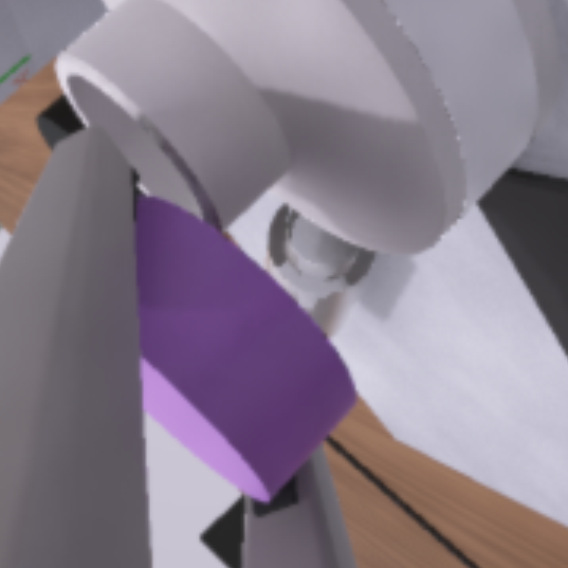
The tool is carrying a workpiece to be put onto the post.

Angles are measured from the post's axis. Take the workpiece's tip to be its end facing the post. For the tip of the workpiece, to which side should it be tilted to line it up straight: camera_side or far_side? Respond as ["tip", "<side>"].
["tip", "camera_side"]
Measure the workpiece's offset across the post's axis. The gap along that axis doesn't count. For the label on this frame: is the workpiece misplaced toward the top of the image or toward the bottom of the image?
Bottom
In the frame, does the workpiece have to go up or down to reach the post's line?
It has to go up in the frame.
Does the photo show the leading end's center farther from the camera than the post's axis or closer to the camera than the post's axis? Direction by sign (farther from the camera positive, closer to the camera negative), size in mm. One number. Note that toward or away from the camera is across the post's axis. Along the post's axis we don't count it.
-6
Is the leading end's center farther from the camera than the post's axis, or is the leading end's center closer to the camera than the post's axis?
closer
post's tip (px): (133, 150)
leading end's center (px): (242, 304)
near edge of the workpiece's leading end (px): (283, 286)
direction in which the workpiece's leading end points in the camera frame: [0.68, -0.67, 0.30]
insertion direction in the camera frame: [0.72, -0.65, 0.24]
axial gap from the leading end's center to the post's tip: 4 mm
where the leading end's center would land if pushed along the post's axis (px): (269, 278)
